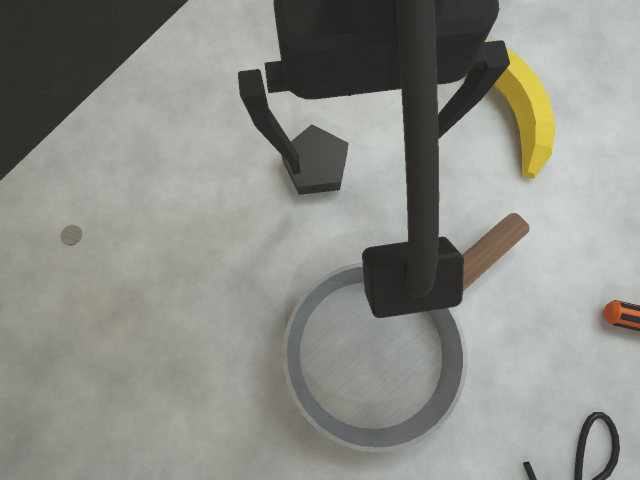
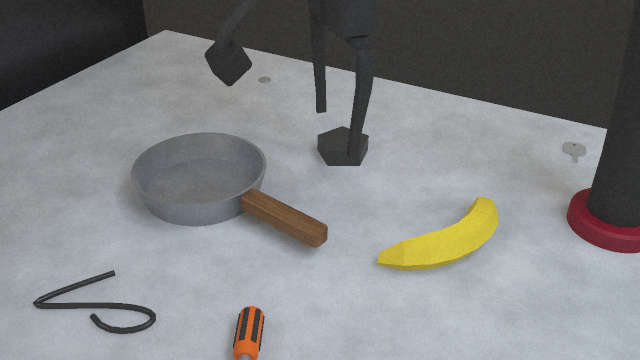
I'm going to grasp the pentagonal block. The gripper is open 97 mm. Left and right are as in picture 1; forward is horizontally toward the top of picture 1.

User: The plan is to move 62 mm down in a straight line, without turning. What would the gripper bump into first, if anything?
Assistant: The pentagonal block
